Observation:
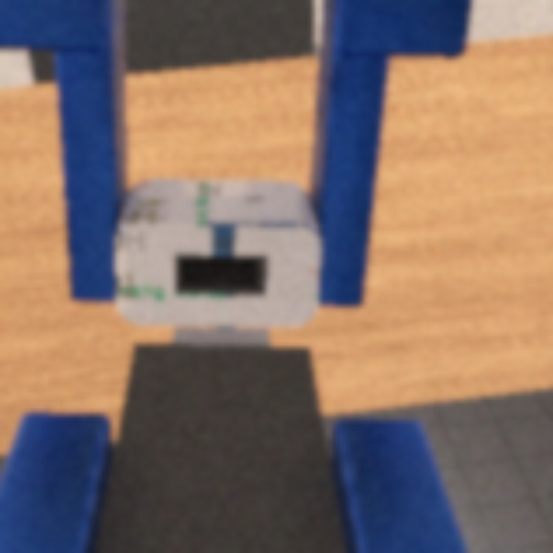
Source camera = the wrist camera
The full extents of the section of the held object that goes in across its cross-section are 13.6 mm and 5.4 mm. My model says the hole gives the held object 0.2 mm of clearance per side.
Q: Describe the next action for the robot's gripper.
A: It's lined up and straight, so push it straight in.
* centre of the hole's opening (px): (221, 275)
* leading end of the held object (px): (221, 343)
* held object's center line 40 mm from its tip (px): (219, 507)
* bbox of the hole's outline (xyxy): [179, 258, 263, 291]
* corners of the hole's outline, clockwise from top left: (179, 258), (263, 260), (261, 291), (179, 289)
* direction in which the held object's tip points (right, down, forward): [0.02, -0.40, 0.92]
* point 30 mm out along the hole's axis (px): (220, 355)
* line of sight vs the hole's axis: 22°
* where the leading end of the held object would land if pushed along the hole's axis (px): (221, 274)
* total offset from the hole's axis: 0.1 mm
